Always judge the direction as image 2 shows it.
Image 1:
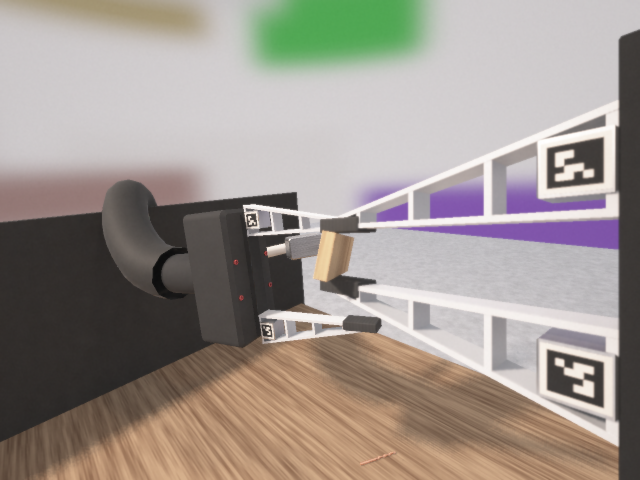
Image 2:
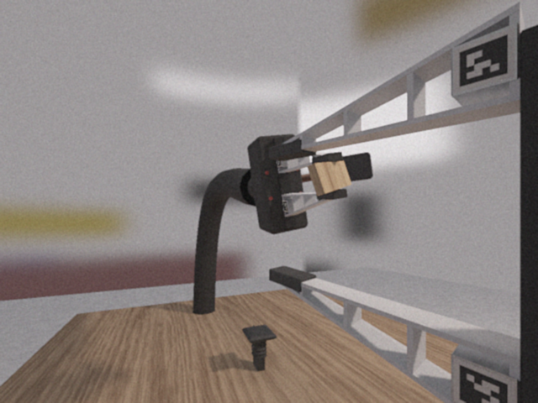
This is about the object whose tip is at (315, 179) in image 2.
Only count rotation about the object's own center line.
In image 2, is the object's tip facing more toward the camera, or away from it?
toward
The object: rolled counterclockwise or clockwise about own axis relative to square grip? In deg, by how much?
11° counterclockwise
